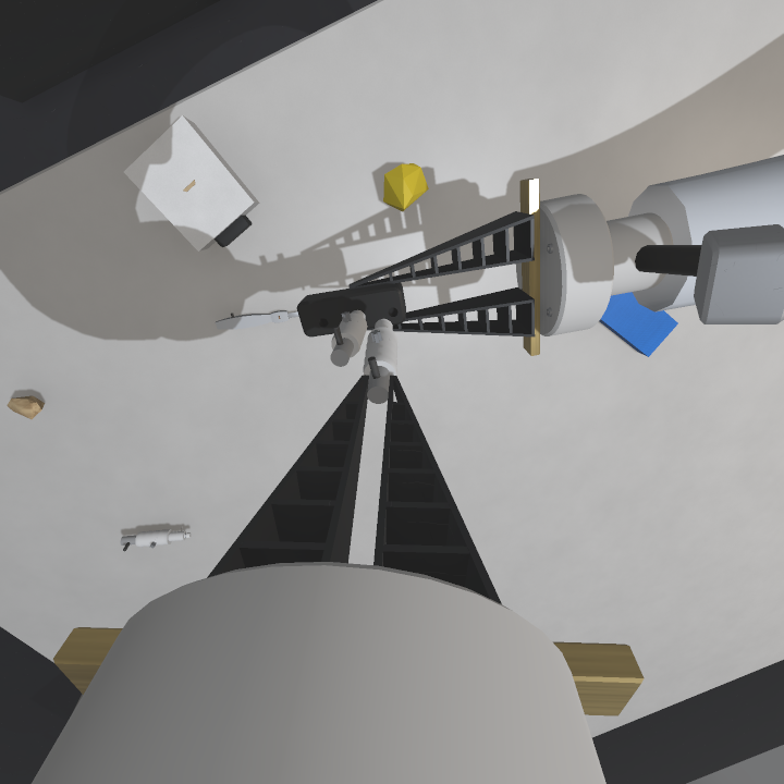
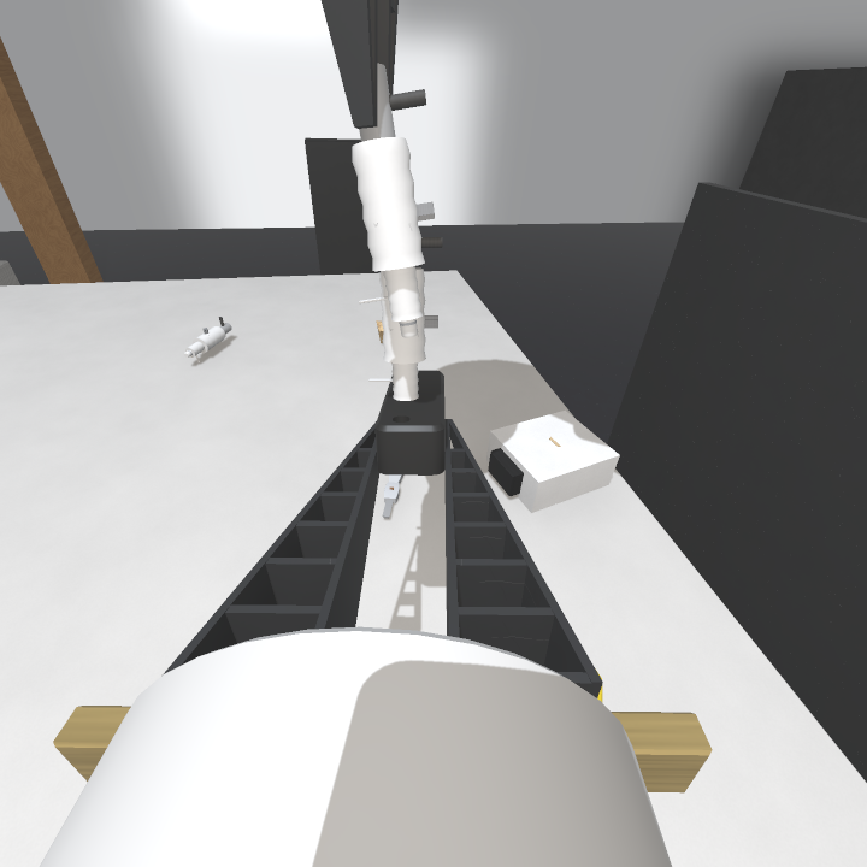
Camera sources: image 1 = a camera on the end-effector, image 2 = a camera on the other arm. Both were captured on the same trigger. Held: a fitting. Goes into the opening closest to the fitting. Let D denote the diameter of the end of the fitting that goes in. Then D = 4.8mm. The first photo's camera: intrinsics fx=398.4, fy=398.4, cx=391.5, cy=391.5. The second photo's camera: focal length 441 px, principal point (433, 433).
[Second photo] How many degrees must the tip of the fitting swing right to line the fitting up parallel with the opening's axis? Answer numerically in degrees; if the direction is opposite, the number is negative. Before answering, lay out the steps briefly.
Tip at (410, 335)
30 mm back along its center line: (391, 220)
If it were straight, that would be at (407, 219)
The difference has a component of 15.6 px left
At about 3.89 px/mm, that's 15.6 / 3.89 = 4.0 mm
Its rear end leans asin(4.0 / 30) = 8° that way, so its tip points right
Final answer: -8
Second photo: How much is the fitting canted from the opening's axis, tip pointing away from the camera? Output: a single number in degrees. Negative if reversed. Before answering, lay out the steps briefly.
If it were straight, the fitting would be seen about 78° from end-on
It's seen about 77° from end-on
Its rear end leans 78 - 77 = 1° towards the camera, so its tip points away from the camera
Final answer: +1
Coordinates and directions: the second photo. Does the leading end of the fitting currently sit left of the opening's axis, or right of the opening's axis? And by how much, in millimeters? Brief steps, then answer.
Tip at (410, 335), opening at (401, 419)
Gap along the axis ≈ 25.0 mm
Pushed straight in, it lands at (412, 416)
Its miss has a component of 10.9 px right
Scale that way ≈ 3.26 px/mm
Offset = 10.9 / 3.26 = 3.3 mm
Final answer: Right, 3.3 mm
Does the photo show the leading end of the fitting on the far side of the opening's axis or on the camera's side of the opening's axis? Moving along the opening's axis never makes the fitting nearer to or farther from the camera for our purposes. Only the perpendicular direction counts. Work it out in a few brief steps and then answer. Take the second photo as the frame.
The second photo: tip at (410, 335), opening at (401, 419)
The first photo: tip at (384, 322), opening at (393, 312)
Let g be the gap along the axis, d the offset away from the second photo's camera, and s the offset to the right in the second photo
s ≈ 3.4 mm
In the second photo it looks 23.9 mm out along the axis: 0.92 g + 0.38 d - 0.01 s = 23.9
In the first photo it looks -3.3 mm across the axis (right is positive): -0.9 d - 0.45 s = -3.3
Solving: g = 25.2 mm, d = 2.0 mm
Final answer: Far side
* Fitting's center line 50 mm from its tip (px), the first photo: (379, 378)
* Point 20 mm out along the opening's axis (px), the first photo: (390, 324)
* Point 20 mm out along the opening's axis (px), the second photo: (398, 354)
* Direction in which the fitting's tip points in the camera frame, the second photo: [0.14, 0.89, 0.43]
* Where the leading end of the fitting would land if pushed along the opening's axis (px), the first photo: (388, 307)
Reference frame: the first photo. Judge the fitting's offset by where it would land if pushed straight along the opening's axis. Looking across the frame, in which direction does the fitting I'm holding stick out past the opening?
To the left.
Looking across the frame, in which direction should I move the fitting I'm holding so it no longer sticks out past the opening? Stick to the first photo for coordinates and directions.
To the right.
